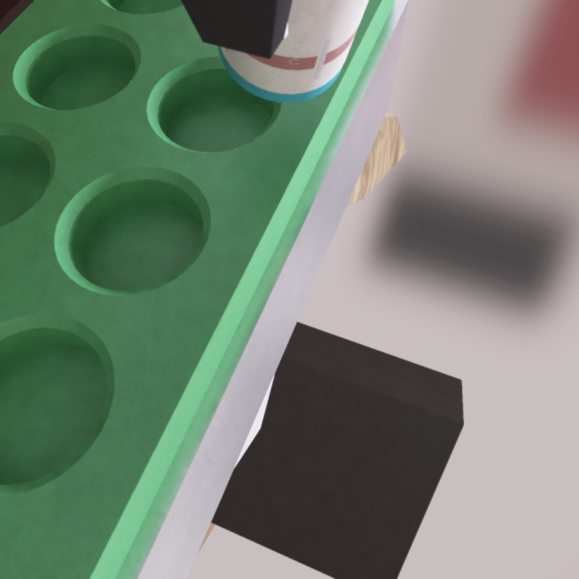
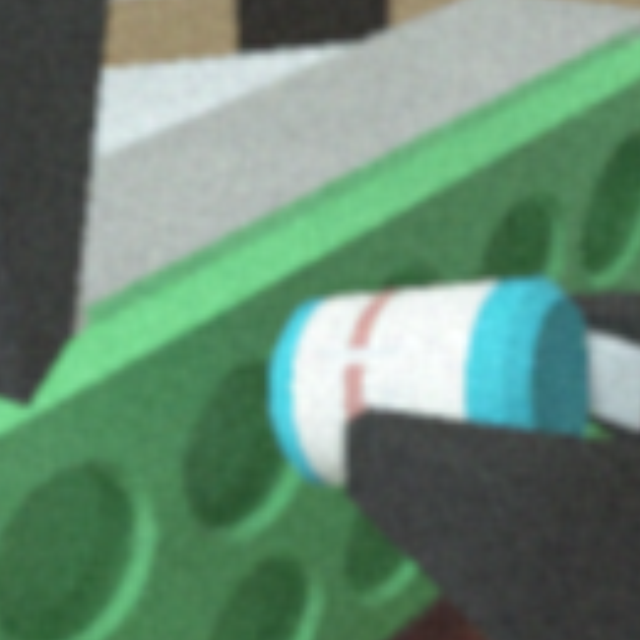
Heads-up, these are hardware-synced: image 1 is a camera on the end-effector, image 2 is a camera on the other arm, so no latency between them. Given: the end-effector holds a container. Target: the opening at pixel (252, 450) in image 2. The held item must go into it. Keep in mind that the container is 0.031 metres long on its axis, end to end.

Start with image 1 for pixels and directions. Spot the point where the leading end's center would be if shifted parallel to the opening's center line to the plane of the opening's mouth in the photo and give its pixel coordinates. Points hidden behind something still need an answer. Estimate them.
(283, 111)
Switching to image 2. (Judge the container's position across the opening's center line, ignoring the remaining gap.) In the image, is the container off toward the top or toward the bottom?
Top
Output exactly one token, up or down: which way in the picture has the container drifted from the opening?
up
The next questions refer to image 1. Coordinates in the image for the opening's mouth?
(214, 101)
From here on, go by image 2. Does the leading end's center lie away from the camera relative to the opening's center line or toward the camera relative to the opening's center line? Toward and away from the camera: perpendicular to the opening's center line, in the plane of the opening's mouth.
toward
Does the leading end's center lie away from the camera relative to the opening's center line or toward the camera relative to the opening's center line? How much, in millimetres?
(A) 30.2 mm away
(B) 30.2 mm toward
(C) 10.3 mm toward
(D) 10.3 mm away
C
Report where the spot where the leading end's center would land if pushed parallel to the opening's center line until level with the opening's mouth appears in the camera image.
(232, 364)
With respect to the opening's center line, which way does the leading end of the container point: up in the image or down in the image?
down
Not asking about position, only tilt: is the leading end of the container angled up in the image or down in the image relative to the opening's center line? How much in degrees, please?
down, 20°
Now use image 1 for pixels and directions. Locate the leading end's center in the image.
(280, 52)
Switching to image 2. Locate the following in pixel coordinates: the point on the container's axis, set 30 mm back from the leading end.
(556, 383)
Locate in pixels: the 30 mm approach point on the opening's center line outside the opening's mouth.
(439, 533)
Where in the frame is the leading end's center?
(310, 395)
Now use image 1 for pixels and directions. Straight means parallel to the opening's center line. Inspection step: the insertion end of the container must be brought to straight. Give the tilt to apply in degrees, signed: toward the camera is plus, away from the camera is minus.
18°
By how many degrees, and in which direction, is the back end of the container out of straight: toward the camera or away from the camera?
18°, toward the camera
